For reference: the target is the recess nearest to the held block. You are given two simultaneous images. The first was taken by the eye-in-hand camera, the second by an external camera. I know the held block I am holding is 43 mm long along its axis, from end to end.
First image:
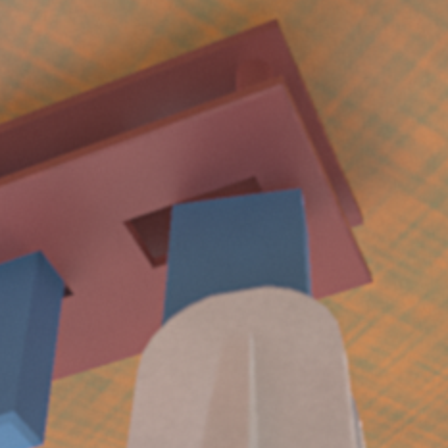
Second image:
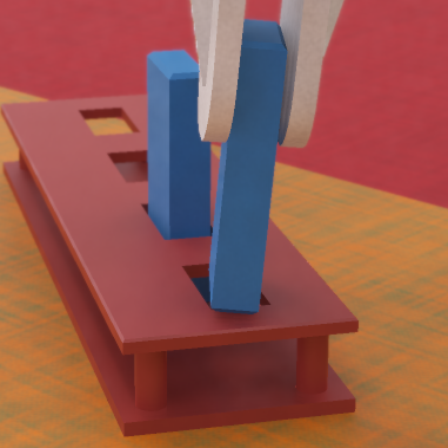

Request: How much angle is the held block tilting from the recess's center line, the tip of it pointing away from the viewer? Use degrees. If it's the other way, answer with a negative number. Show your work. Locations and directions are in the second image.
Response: If it were straight, the held block would be seen about 68° from end-on
It's seen about 69° from end-on
Its rear end leans 69 - 68 = 1° away from the viewer, so its tip points toward the viewer
Answer: -1
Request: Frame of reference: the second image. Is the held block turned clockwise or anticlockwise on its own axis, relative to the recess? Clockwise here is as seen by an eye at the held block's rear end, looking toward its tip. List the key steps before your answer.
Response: Across its tip, its midline runs from [214, 293] to [250, 296]
Matched to the recess, that would run from [215, 294] to [249, 294]
So it's rolled about 13° clockwise
Answer: clockwise
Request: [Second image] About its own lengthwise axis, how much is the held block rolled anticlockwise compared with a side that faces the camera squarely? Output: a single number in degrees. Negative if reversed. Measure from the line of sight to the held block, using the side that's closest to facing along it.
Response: 4
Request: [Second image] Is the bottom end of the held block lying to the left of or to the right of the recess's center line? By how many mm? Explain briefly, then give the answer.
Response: Tip at [232, 294], recess at [225, 284]
Gap along the axis ≈ 0.5 mm
Pushed straight in, it lands at [232, 297]
Its miss has a component of 7.6 px to the right
Scale that way ≈ 6.22 px/mm
Offset = 7.6 / 6.22 = 1.2 mm
Answer: 1.2 mm right
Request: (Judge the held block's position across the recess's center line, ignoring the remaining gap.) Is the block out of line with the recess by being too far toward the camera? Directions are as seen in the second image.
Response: Yes
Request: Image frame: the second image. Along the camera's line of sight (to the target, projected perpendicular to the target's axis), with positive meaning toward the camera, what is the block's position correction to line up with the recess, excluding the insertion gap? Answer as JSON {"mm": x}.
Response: {"mm": -5.6}
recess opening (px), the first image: [202, 224]
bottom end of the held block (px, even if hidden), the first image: [241, 215]
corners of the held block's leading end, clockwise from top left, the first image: [180, 205], [295, 190], [301, 224], [189, 239]
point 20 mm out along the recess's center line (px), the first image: [202, 328]
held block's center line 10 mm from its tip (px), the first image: [240, 259]
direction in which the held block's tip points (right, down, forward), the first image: [0.00, -0.67, 0.75]
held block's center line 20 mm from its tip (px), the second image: [245, 174]
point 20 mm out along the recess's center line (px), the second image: [226, 166]
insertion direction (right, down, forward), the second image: [0.01, 0.94, 0.34]
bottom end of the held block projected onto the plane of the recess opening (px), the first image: [241, 212]
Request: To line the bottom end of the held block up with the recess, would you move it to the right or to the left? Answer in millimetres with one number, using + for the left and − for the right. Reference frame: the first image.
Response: 5.4
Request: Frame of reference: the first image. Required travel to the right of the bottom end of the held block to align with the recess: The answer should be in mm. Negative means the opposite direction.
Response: -5.4
